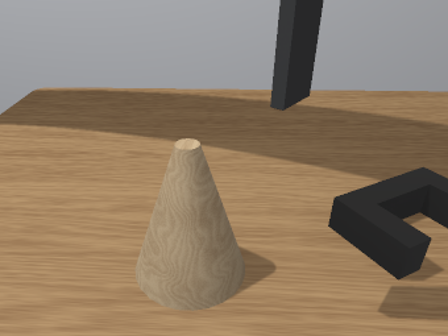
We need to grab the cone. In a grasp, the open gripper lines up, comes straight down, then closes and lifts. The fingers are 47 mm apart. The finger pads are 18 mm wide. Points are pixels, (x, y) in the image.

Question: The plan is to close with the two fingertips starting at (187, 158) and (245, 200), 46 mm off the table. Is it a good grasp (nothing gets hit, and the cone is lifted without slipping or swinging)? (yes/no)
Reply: no
